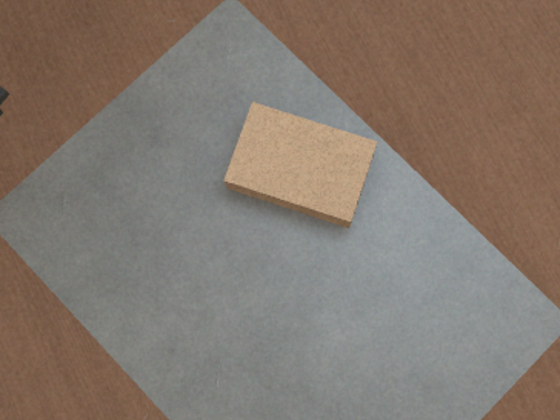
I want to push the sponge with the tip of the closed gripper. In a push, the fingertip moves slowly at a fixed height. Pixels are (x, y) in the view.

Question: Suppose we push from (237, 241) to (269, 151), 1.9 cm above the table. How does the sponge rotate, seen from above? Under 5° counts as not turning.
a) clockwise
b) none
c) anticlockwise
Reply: a

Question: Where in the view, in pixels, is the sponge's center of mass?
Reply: (301, 165)

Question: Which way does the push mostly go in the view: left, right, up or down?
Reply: up
